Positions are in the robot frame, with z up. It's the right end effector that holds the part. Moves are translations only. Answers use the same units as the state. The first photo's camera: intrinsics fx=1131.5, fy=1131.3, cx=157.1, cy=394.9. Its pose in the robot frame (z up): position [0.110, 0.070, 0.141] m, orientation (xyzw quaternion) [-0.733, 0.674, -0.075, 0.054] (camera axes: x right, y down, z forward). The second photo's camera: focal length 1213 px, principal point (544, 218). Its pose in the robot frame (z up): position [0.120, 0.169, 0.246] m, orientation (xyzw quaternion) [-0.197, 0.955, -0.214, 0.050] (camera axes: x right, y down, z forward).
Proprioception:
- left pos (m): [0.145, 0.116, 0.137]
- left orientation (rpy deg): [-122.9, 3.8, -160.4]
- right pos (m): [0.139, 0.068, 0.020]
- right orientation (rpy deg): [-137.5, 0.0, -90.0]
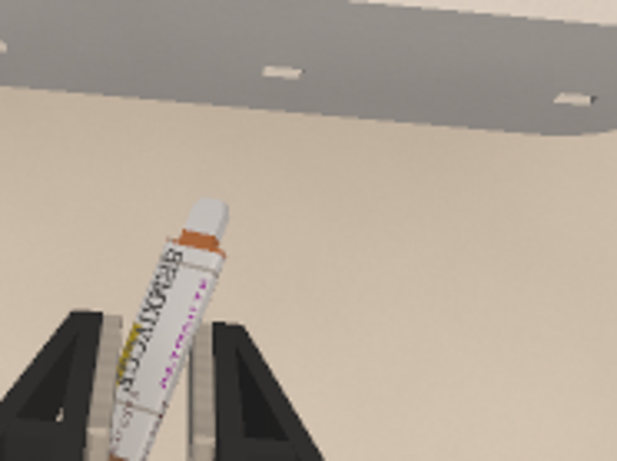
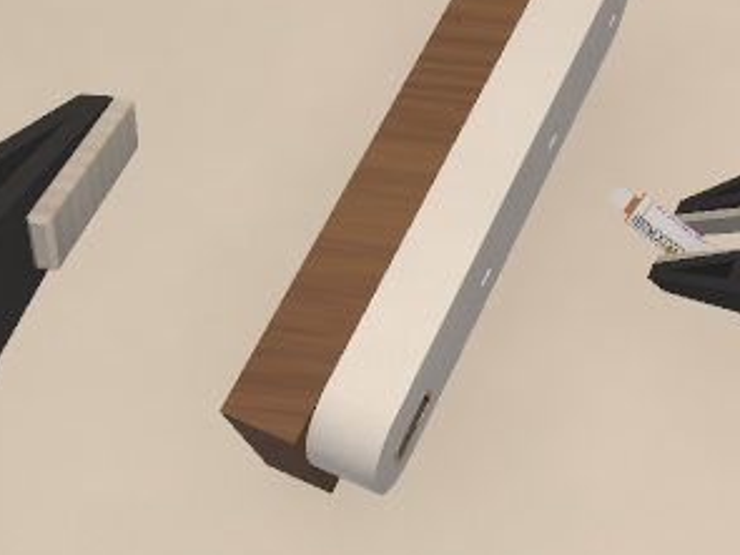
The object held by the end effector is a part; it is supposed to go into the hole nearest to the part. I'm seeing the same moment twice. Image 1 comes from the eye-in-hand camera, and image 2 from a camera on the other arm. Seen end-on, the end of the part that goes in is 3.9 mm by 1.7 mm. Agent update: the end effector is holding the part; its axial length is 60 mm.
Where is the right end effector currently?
[0.139, 0.068, 0.020]
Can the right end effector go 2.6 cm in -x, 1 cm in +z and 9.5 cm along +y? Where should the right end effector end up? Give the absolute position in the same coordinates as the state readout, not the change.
[0.113, 0.163, 0.030]
